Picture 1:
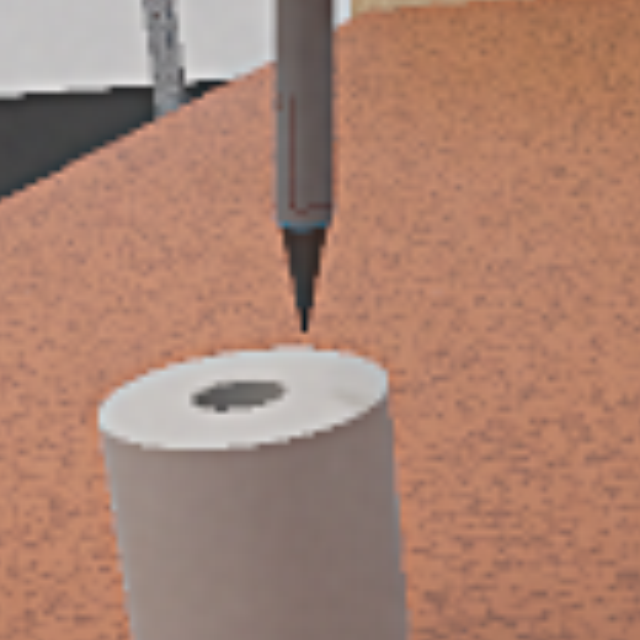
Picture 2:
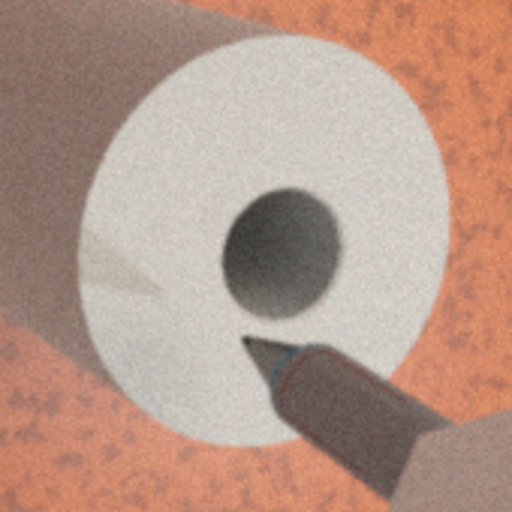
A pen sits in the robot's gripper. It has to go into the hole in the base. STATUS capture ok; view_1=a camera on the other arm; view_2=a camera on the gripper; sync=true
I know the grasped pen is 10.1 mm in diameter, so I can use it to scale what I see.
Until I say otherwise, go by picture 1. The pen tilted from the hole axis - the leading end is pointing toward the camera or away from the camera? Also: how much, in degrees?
Away, 5°
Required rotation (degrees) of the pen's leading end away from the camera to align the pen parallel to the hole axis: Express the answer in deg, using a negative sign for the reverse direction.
-5
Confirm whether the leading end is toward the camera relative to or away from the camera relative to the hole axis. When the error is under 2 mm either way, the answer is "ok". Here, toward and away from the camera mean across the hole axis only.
ok
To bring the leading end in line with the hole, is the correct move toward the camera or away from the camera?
Toward
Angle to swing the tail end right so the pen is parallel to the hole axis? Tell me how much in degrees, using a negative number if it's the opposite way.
-5
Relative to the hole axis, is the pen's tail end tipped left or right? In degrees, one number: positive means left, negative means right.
-5
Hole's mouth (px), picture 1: (239, 393)
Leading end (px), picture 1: (304, 331)
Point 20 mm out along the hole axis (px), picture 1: (226, 285)
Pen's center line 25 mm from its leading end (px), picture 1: (304, 193)
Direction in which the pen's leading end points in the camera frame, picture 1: [0.06, 0.87, 0.49]
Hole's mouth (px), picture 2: (284, 256)
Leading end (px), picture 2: (244, 339)
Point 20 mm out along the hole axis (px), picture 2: (368, 296)
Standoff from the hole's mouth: 9.8 mm
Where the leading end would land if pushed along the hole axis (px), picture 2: (206, 317)
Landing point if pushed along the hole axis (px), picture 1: (309, 383)
